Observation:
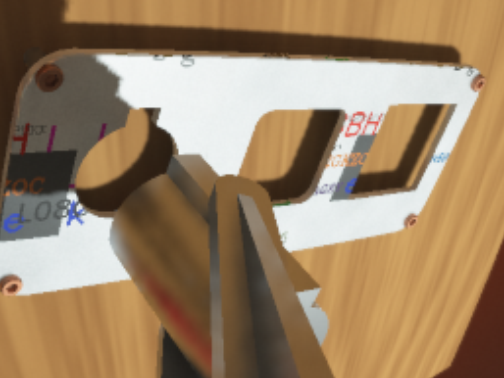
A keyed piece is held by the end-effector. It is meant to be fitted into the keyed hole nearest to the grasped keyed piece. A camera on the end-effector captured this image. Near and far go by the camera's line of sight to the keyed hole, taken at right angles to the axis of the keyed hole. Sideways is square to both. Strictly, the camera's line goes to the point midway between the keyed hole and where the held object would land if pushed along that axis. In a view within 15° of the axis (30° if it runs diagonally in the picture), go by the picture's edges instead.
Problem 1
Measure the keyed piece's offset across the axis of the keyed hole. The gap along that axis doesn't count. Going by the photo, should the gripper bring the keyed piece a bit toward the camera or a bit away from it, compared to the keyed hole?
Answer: A bit away from the camera, 3 mm.

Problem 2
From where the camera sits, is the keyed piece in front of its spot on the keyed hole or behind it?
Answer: in front
